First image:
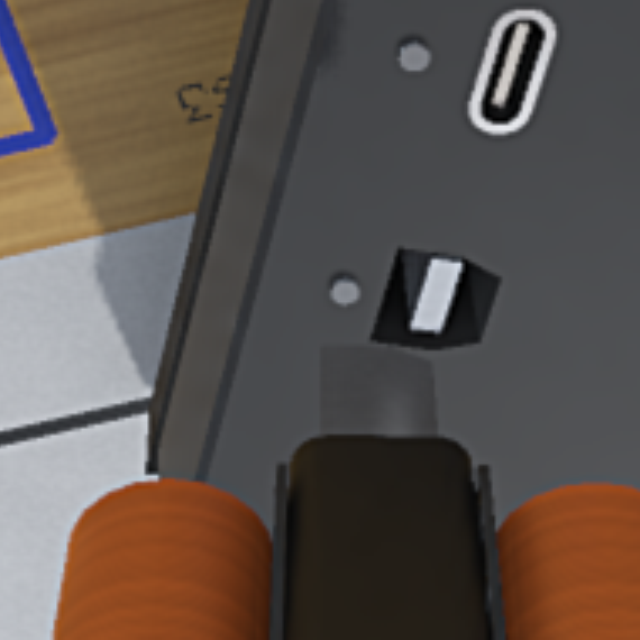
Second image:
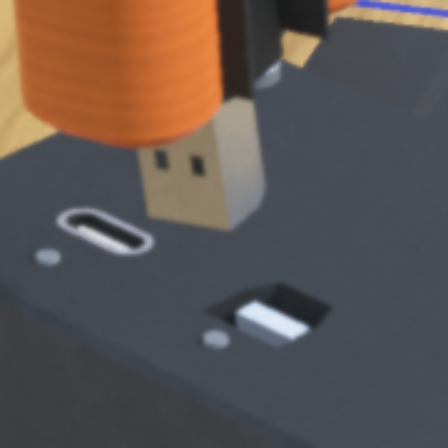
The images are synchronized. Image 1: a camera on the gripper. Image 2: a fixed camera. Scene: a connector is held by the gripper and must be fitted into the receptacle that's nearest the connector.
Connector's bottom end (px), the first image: (375,394)
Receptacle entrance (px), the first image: (437,303)
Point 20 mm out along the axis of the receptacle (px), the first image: (467,518)
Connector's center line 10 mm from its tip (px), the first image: (378,497)
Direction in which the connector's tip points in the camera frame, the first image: [-0.01, -0.33, 0.94]
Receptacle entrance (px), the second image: (273,311)
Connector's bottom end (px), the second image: (213,206)
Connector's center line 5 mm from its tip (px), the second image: (205,150)
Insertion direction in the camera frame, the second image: [0.01, 0.95, 0.31]
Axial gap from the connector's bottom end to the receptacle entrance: 12 mm
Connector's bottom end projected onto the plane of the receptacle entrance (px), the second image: (215,331)
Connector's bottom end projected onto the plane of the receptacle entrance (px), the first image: (365,279)

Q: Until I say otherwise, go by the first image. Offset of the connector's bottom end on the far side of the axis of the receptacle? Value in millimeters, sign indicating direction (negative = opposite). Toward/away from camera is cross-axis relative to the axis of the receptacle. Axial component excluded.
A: -3

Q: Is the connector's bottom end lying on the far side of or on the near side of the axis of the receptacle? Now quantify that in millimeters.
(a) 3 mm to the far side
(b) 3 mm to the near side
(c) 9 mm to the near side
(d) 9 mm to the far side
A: b

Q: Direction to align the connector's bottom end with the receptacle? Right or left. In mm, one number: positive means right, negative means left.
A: 5

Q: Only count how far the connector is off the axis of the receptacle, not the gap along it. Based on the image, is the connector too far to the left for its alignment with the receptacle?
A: Yes

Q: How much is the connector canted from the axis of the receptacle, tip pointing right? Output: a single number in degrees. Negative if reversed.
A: 2

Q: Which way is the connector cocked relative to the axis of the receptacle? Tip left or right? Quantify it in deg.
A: 2° right

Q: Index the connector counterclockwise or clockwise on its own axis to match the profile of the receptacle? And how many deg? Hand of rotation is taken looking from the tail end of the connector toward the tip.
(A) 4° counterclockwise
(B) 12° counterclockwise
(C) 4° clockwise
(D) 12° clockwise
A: D

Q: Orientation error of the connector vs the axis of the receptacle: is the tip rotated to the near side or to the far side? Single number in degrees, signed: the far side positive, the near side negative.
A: 7

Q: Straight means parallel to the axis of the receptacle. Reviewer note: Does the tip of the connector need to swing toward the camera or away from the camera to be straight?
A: The tip needs to swing 7° toward the camera.
